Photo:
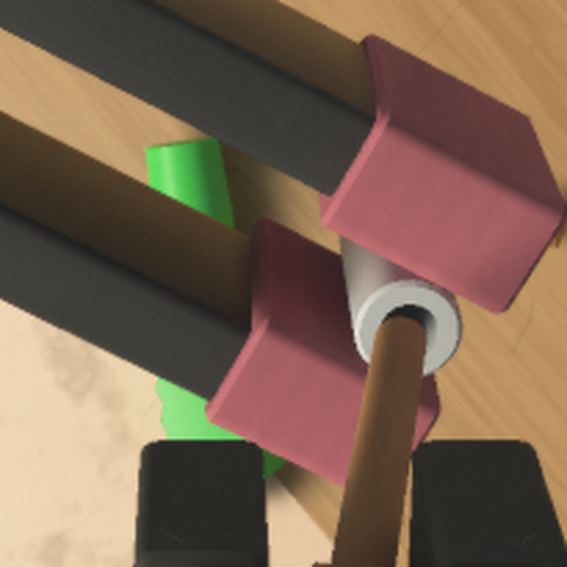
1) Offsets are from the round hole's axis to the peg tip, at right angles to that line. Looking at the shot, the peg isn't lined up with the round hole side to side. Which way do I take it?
Right

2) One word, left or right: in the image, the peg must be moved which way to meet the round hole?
right

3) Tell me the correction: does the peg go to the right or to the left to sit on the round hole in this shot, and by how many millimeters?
To the right, 1 millimeter

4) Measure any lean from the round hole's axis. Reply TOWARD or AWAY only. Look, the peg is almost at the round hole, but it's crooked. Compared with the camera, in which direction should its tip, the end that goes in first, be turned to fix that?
TOWARD

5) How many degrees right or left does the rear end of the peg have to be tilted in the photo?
8° right.

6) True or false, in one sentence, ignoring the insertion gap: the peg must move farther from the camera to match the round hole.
True, it must move farther from the camera.

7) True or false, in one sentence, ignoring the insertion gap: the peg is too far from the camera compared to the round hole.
False, it is not too far from the camera.
